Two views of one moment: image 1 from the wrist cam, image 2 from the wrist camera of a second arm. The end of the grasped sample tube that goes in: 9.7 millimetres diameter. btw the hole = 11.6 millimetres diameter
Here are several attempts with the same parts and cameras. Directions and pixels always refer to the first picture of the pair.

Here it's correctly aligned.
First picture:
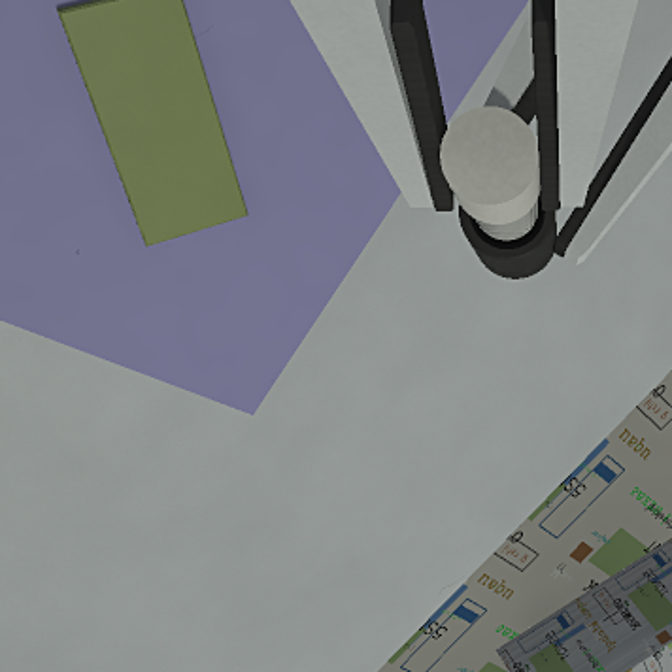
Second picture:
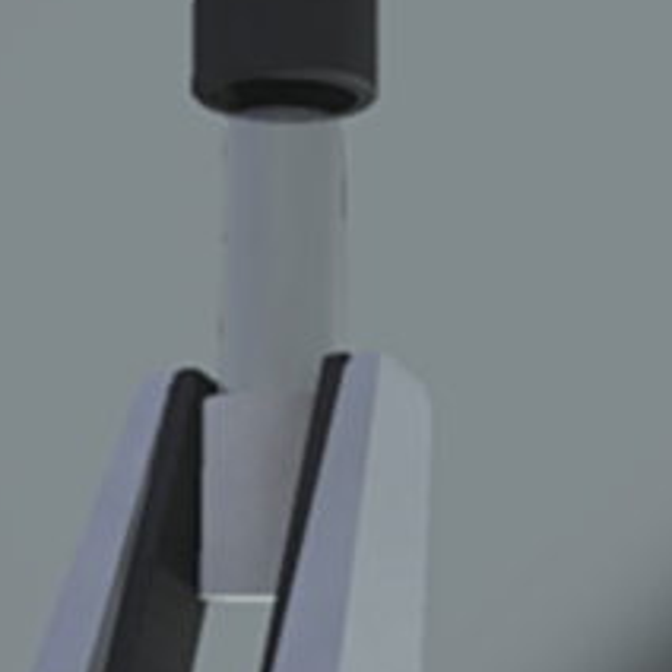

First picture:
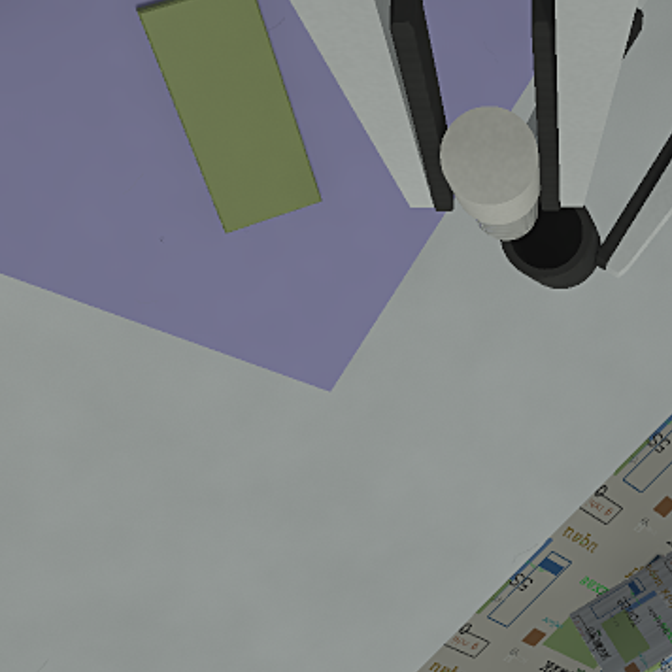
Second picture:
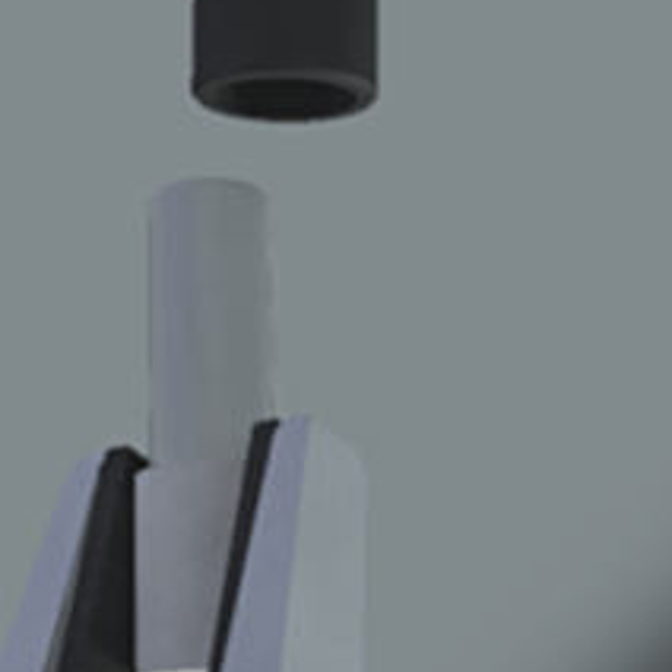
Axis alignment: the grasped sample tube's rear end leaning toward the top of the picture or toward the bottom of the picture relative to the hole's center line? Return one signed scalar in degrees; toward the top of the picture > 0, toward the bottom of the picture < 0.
+3
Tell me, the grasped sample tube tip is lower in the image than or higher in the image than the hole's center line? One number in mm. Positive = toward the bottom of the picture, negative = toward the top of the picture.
-2.7

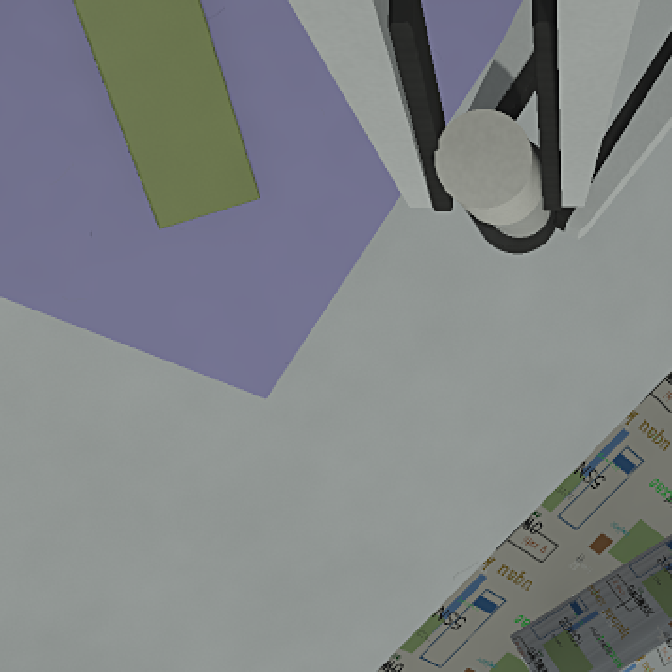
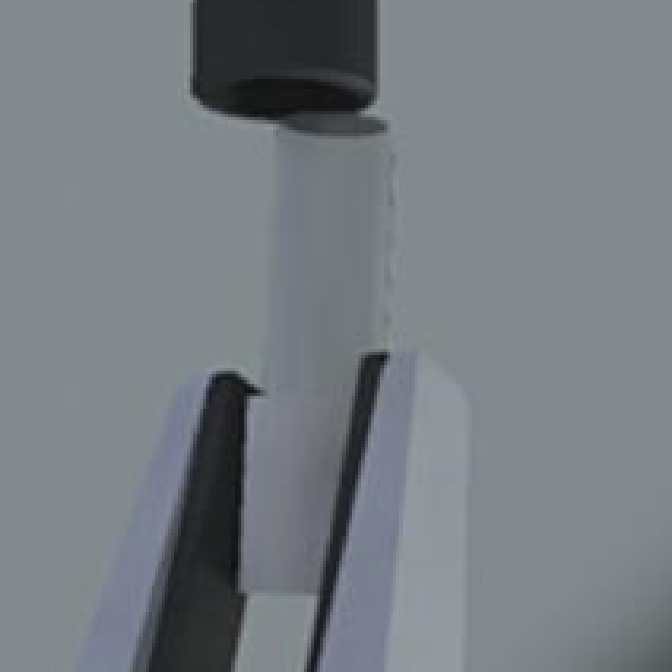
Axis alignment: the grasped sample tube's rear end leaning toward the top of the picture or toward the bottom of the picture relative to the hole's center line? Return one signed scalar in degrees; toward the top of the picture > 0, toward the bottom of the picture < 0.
-1
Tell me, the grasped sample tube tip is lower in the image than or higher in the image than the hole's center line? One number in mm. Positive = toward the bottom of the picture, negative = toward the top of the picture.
+3.8

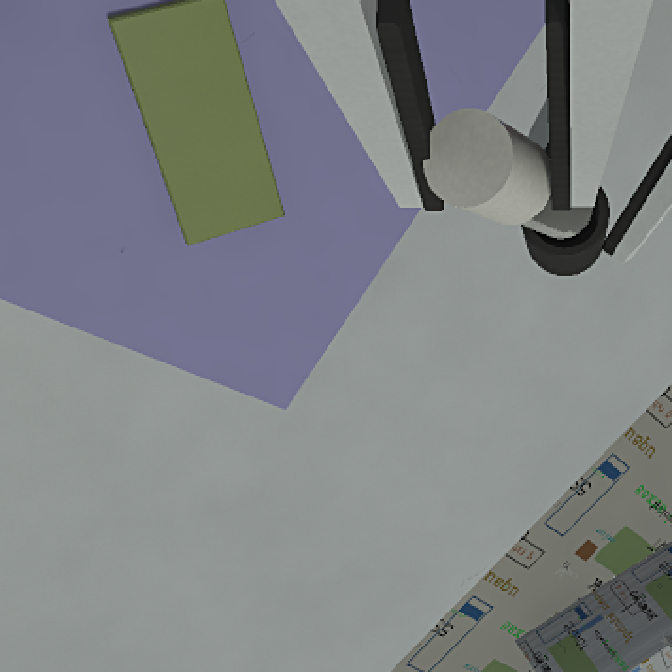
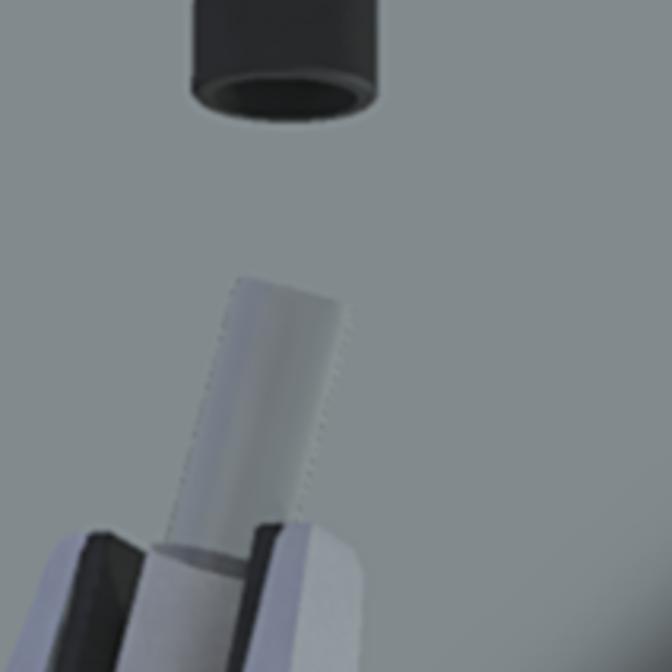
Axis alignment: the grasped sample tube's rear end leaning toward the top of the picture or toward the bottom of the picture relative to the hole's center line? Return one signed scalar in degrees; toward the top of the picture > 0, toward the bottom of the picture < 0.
0
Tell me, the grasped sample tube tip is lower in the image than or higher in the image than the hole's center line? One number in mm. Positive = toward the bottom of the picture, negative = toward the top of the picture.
+1.7
